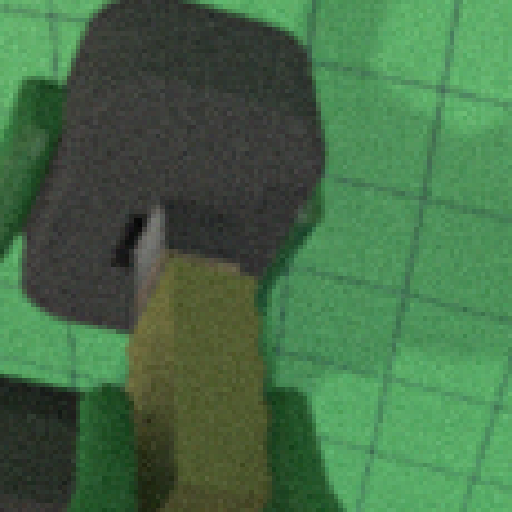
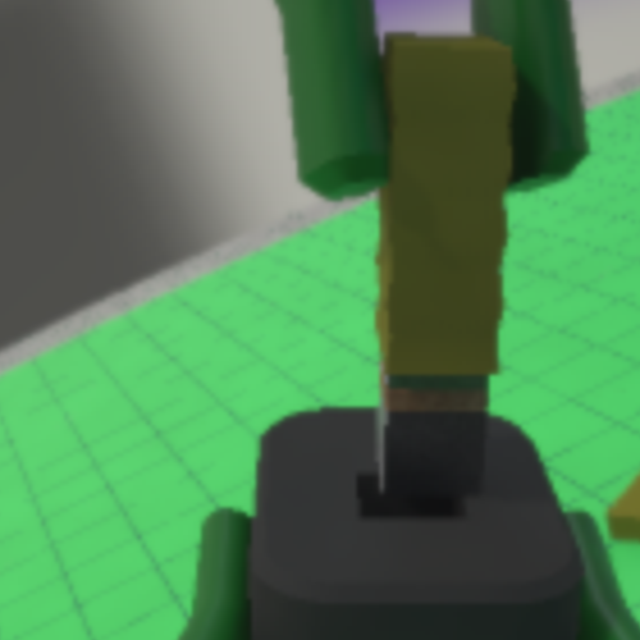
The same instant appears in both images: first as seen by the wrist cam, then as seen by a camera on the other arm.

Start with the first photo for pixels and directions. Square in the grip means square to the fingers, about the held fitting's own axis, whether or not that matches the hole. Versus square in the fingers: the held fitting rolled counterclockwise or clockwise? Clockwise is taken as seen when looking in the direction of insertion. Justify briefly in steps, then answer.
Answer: Across its tip, its midline runs from (150, 222) to (219, 238)
Square in the fingers, that would run from (148, 229) to (221, 231)
So it's rolled about 16° clockwise
=> clockwise
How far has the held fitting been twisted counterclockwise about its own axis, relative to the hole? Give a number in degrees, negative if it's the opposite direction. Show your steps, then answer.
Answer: Across its tip, its midline runs from (150, 222) to (219, 238)
Matched to the hole, that would run from (150, 222) to (219, 238)
So it's rolled about 0°
=> 0
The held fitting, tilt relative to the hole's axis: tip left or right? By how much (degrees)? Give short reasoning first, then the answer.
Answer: Tip at (185, 230)
30 mm back along its center line: (193, 426)
If it were straight, that would be at (193, 426)
The difference has a component of 0.0 px right
At about 9.16 px/mm, that's 0.0 / 9.16 = 0.0 mm
Its tail end leans asin(0.0 / 30) = 0° that way
=> 0 degrees
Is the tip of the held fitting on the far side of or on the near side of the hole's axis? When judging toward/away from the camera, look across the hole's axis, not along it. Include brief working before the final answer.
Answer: The first photo: tip at (185, 230), hole at (158, 248)
The second photo: tip at (427, 476), hole at (410, 495)
Let g be the gap along the axis, d the offset away from the first photo's camera, and s the offset to the right in the first photo
s ≈ 3.4 mm
In the first photo it looks -2.1 mm out along the axis: 0.72 g + 0.69 d - 0.01 s = -2.1
In the second photo it looks 2.0 mm out along the axis: 0.91 g - 0.38 d + 0.19 s = 2.0
Solving: g = 0.2 mm, d = -3.2 mm
=> near side
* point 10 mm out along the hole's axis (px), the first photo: (159, 307)
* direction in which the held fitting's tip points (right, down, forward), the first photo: [0.02, -0.83, 0.56]
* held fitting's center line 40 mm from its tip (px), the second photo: (442, 72)
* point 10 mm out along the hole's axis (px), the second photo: (414, 399)
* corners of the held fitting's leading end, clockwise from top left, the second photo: (379, 458), (467, 459), (479, 496), (385, 496)
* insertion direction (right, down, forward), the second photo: [0.00, 0.87, 0.50]
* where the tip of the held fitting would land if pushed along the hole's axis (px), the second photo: (427, 478)
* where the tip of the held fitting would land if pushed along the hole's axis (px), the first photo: (184, 229)
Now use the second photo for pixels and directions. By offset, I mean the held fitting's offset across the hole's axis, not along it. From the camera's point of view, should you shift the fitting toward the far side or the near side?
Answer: The near side
